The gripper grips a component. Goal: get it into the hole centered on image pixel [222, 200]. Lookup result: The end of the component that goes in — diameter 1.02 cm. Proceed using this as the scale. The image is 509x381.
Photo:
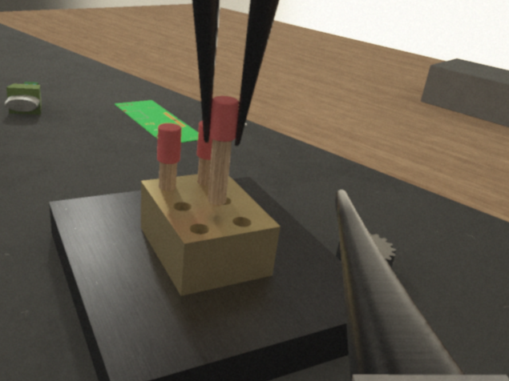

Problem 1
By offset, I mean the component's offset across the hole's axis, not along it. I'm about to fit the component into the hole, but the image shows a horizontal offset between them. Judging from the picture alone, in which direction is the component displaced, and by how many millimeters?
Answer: Left, 3.2 mm.

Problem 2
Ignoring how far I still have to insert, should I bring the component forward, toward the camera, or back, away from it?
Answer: I should bring it back.
